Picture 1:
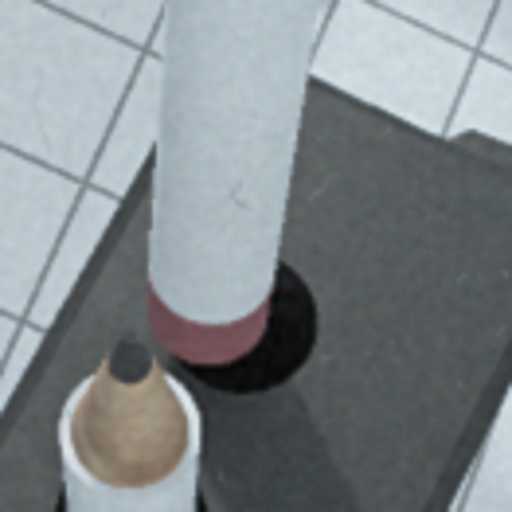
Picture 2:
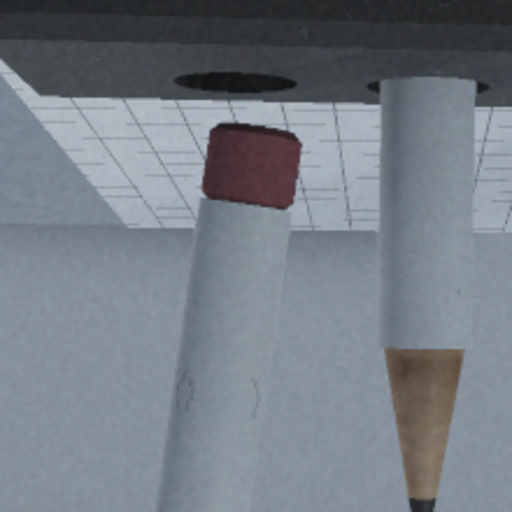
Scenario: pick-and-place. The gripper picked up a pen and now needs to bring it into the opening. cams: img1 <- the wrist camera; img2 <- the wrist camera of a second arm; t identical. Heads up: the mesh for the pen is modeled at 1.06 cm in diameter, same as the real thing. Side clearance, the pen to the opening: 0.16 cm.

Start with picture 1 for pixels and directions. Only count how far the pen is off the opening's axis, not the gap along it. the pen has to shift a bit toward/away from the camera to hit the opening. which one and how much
away, 1.4 mm
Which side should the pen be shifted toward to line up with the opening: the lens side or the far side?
the far side
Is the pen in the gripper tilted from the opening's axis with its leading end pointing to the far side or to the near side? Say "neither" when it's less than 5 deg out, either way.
Near side
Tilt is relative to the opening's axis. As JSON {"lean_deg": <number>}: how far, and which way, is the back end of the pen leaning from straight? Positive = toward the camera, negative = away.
{"lean_deg": -8}
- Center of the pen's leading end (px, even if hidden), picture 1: (206, 315)
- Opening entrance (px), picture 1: (242, 321)
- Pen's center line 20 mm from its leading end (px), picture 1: (219, 201)
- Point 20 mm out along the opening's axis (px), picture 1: (252, 240)
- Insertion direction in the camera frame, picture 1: [-0.05, 0.28, 0.96]
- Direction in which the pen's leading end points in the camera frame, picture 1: [-0.07, 0.40, 0.91]
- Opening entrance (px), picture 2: (235, 83)
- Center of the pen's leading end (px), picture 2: (257, 128)
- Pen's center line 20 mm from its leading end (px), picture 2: (231, 303)
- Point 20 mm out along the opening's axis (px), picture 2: (232, 262)
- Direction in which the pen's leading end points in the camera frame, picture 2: [0.14, -0.99, 0.00]
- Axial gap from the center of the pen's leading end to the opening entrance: 4.7 mm
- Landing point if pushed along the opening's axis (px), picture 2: (258, 87)
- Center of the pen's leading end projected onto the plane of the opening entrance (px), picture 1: (204, 332)
